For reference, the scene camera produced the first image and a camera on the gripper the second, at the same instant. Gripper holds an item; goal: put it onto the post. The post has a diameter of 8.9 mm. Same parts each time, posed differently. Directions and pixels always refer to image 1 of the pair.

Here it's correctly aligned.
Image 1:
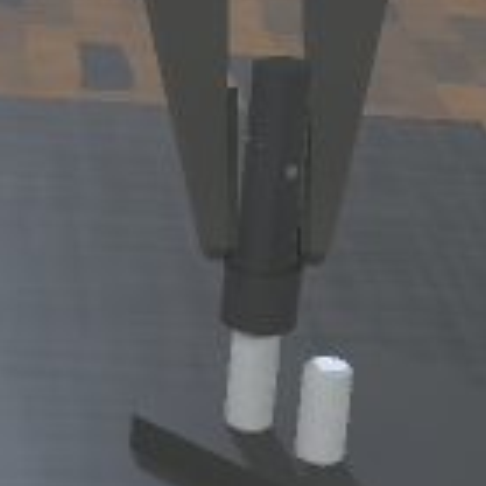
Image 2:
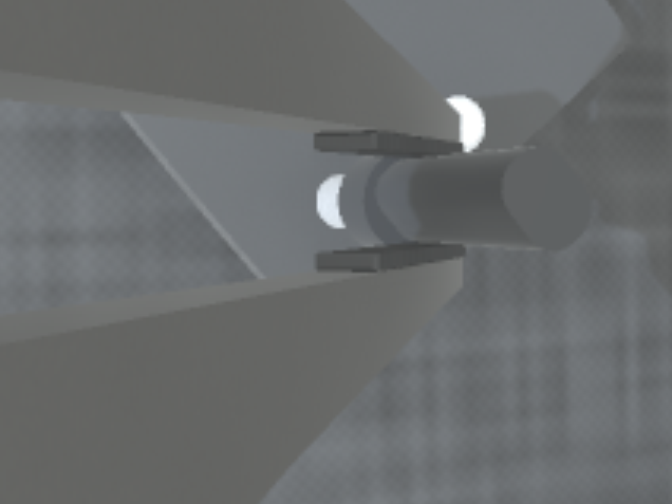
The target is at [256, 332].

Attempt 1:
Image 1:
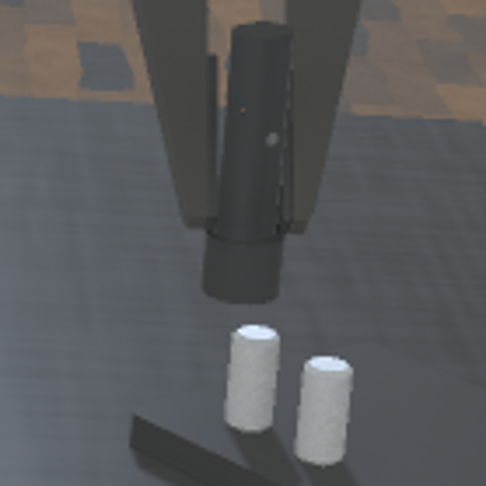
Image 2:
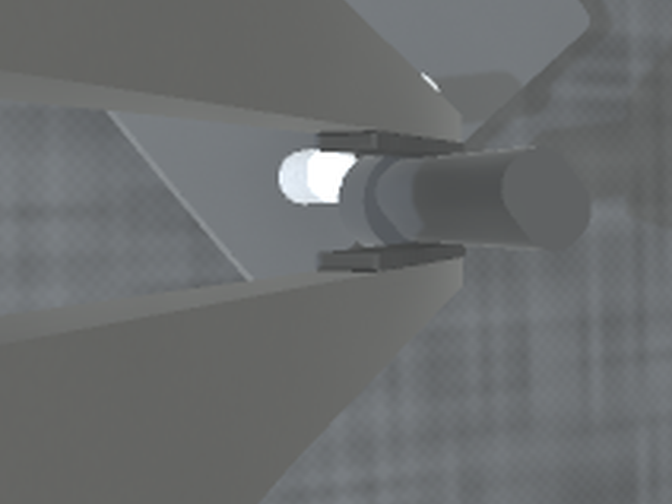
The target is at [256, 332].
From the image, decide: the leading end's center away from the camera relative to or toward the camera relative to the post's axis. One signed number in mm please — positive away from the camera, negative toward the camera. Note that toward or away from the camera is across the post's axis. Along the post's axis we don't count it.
-5.0
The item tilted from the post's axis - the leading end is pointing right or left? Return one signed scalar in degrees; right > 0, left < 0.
0
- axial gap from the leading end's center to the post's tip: 9.7 mm

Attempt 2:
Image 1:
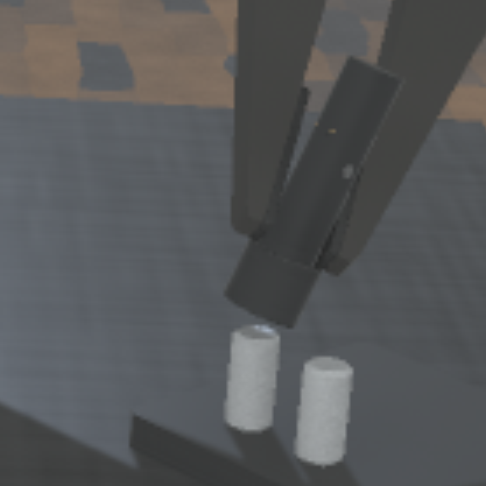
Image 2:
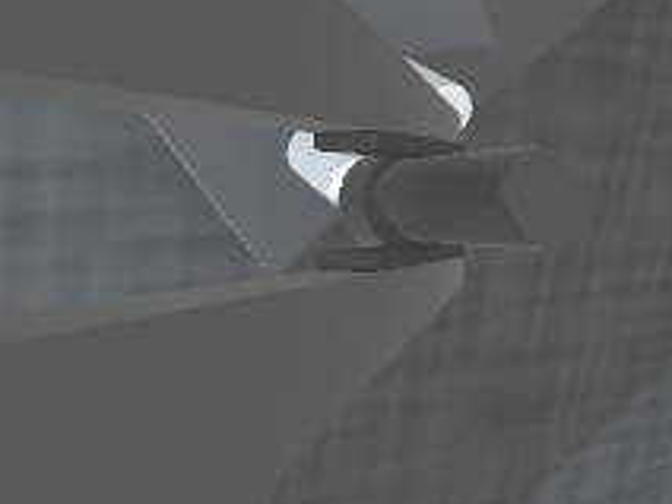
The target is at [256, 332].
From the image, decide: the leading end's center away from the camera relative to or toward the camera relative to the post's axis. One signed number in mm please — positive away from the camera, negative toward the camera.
-1.6
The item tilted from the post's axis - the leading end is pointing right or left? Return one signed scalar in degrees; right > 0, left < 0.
-20
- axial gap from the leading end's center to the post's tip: 4.9 mm

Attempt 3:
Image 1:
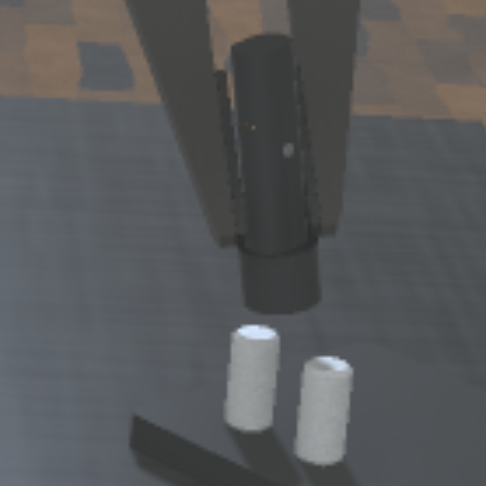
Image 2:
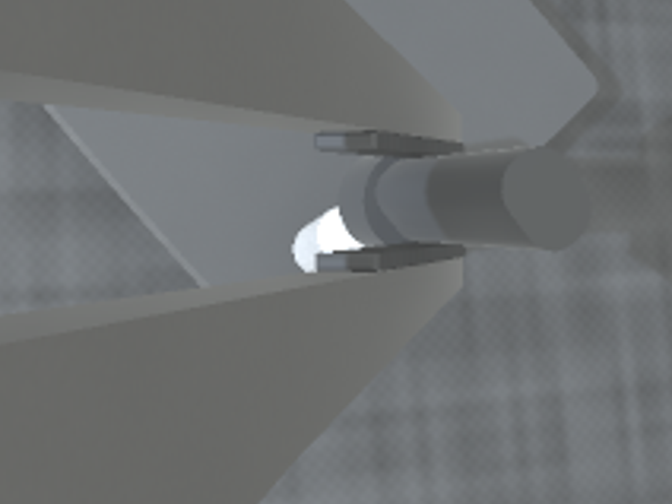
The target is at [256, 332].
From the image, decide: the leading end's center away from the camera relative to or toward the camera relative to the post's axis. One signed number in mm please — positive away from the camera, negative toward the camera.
-3.2
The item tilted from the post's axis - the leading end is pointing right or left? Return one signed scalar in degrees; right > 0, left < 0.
9
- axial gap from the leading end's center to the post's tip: 8.2 mm

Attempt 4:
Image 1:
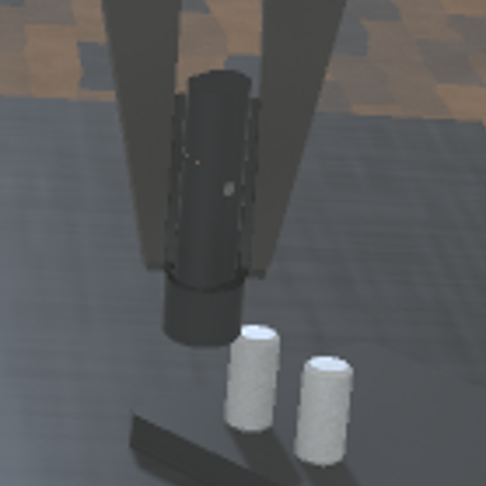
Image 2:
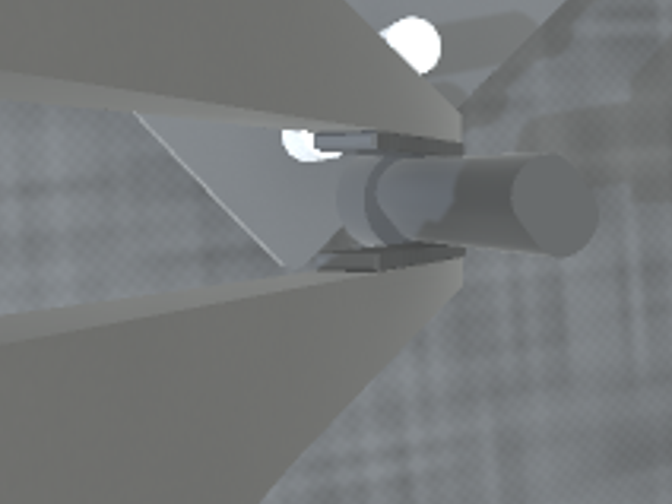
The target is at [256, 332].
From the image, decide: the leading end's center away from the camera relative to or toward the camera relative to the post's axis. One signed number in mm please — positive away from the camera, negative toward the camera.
-7.8
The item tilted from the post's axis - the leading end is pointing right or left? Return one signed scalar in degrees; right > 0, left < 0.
1
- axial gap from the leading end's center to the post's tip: 2.5 mm

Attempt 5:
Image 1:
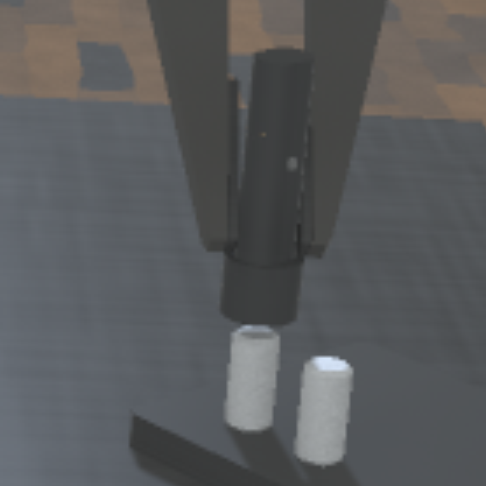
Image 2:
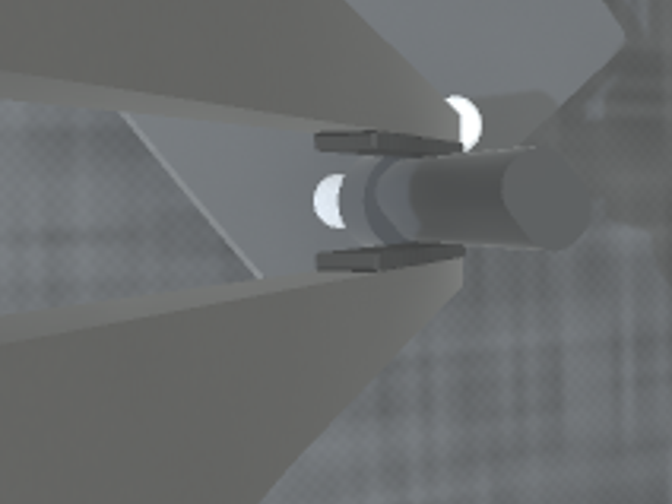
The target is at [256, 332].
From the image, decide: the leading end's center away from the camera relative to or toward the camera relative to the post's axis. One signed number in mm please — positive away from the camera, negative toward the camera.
0.1
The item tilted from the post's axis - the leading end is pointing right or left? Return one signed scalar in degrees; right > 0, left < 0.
0
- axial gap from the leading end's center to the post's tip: 3.8 mm
